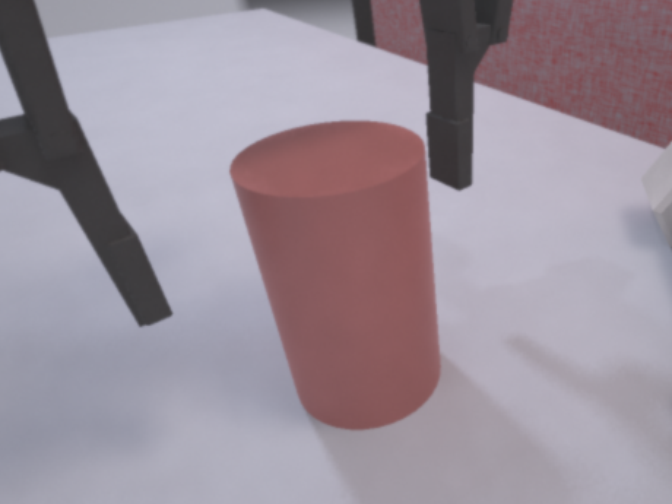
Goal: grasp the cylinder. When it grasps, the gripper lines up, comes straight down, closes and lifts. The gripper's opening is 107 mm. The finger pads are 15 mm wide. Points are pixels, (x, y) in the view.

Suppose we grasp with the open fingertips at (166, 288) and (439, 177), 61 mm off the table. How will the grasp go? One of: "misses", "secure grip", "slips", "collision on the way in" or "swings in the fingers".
secure grip
